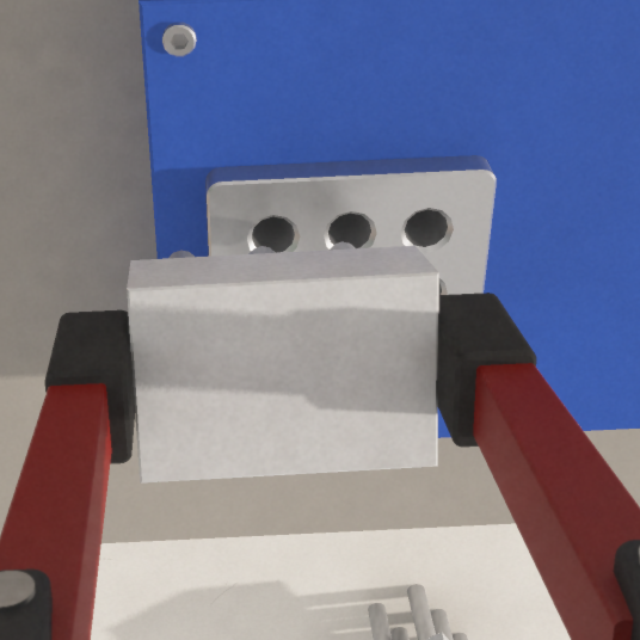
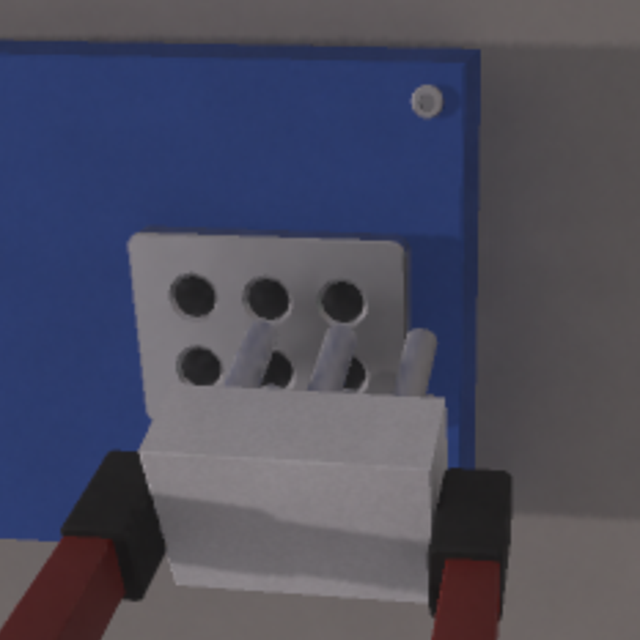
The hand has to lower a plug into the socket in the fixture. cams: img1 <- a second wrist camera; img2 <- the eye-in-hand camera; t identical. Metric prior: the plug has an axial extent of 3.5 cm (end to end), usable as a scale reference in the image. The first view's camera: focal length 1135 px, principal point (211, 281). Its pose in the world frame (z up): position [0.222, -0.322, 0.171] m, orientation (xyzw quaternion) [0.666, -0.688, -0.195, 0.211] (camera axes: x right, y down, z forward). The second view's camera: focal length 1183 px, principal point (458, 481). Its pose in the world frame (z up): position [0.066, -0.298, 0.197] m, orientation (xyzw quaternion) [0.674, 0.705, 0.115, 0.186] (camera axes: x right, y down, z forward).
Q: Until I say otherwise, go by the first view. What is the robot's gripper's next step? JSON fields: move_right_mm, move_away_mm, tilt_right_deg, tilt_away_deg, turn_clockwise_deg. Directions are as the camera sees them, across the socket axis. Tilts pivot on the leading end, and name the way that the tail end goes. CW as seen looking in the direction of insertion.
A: {"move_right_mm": 13.9, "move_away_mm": 3.7, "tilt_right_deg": -4, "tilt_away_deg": 18, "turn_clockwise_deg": 0}
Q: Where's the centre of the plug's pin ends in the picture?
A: (263, 300)
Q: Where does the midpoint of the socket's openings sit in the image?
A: (349, 266)
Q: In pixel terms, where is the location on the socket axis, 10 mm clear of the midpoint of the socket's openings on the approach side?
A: (357, 302)
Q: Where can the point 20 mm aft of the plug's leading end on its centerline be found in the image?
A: (275, 341)
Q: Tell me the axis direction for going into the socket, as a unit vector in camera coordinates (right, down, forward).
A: [-0.03, -0.55, 0.83]
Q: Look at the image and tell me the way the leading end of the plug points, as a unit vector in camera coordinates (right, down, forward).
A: [-0.03, -0.26, 0.96]
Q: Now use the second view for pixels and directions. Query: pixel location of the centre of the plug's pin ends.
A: (345, 369)
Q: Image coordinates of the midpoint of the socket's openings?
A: (269, 337)
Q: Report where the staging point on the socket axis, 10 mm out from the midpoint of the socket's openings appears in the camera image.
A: (253, 356)
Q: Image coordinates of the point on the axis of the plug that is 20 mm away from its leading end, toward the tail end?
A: (318, 456)
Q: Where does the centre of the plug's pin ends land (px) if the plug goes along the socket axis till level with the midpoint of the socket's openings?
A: (357, 348)
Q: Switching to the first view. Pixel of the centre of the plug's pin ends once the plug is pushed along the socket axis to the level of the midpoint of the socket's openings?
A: (259, 263)
